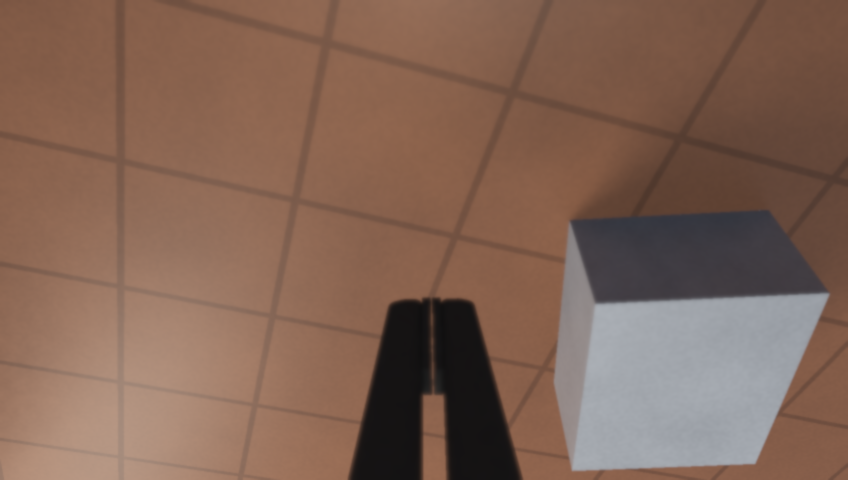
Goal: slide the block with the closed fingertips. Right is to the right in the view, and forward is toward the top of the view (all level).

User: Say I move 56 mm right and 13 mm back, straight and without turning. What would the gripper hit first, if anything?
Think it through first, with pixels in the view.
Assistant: Path of the gripper's tip: (431, 308) to (754, 360)
Height above the table: 17 mm to 17 mm
After 19 mm, a finger hits the block at (592, 339).
Answer: The block

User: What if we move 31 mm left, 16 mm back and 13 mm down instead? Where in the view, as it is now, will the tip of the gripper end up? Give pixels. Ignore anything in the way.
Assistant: (271, 323)
